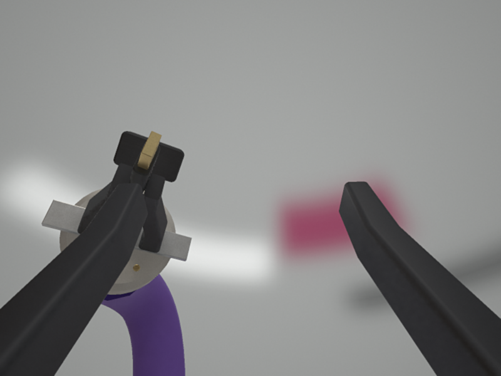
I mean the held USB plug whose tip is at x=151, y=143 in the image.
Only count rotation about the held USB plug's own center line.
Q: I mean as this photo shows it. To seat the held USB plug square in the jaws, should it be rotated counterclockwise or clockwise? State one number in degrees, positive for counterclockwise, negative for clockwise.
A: 4

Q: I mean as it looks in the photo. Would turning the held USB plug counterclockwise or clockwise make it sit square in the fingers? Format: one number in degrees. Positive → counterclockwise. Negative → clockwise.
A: 4

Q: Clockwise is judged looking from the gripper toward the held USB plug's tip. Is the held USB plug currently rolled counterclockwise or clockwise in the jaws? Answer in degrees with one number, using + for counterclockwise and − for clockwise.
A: 4
